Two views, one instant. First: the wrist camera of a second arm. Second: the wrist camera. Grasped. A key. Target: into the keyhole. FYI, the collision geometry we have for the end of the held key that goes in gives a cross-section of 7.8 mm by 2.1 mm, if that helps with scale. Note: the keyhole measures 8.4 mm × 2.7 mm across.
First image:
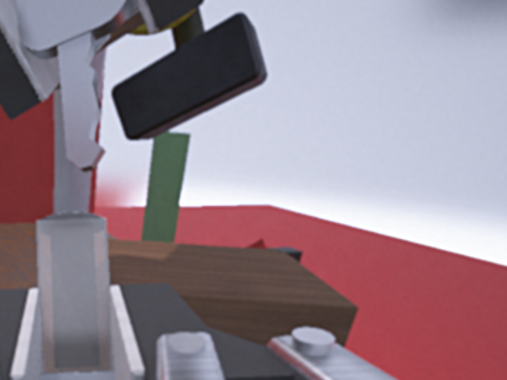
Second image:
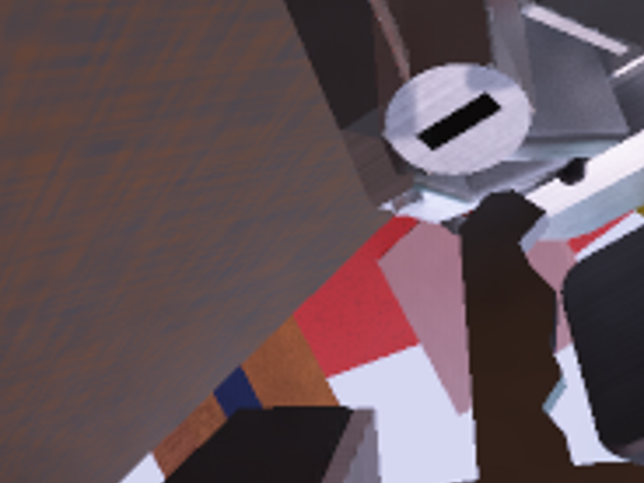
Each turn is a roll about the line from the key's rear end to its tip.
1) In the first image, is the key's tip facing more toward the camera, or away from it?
Toward
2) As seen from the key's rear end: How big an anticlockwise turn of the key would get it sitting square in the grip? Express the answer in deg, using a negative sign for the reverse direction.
-8
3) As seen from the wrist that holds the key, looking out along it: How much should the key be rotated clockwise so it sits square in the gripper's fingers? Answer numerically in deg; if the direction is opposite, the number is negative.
8
